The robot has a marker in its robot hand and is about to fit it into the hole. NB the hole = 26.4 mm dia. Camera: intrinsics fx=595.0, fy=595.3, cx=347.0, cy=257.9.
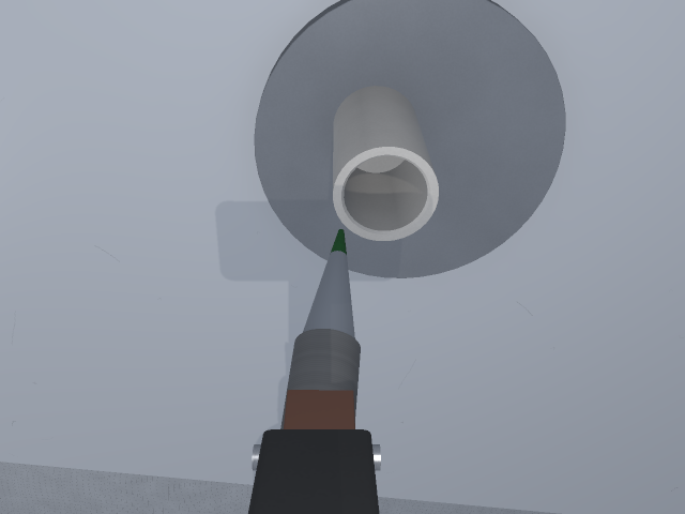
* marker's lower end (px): (341, 230)
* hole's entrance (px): (385, 196)
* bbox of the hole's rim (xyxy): [343, 157, 427, 232]
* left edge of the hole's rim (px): (344, 199)
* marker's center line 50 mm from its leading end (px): (325, 366)
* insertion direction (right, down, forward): [-0.02, -0.55, 0.83]
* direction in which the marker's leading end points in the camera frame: [0.08, -0.76, 0.64]
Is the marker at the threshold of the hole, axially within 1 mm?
yes
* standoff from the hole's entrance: 0 mm
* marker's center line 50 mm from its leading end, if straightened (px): (343, 332)
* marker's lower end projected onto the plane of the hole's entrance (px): (341, 230)
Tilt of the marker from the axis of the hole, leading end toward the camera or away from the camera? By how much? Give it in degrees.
toward, 16 deg
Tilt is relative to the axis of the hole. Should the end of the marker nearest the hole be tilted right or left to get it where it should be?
left
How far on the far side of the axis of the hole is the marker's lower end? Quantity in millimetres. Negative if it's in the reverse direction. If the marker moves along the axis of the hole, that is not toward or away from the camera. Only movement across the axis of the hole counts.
11
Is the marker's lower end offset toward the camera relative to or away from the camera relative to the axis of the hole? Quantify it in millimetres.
away, 11 mm
